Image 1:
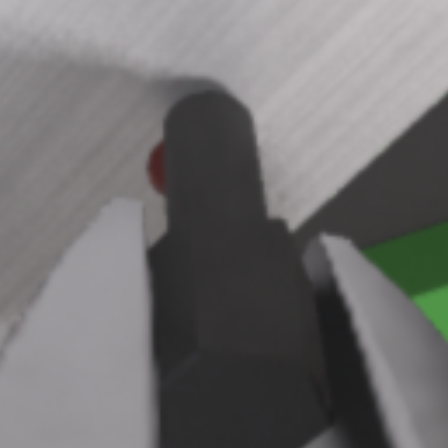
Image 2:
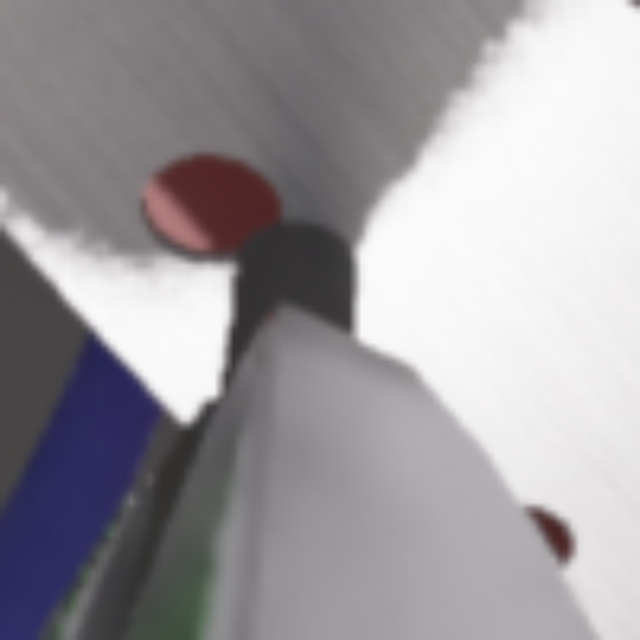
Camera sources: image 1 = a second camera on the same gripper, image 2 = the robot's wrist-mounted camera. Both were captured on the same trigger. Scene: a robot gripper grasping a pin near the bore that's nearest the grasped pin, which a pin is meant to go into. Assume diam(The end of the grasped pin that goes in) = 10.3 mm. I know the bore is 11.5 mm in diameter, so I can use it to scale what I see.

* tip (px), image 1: (208, 129)
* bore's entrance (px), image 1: (195, 168)
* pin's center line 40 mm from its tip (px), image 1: (232, 398)
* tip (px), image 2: (297, 271)
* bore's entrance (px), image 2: (212, 211)
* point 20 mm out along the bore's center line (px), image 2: (187, 368)
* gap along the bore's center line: 3.1 mm
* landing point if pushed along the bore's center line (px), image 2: (299, 248)
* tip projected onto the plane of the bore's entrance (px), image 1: (207, 113)
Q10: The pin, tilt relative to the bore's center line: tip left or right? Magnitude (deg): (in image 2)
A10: 0°
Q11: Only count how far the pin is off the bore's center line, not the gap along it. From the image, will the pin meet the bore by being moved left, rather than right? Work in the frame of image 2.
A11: Yes
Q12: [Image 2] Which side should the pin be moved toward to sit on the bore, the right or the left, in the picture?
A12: left
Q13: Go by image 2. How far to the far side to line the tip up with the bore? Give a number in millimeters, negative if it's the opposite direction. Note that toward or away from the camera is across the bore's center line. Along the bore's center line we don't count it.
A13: -2.6
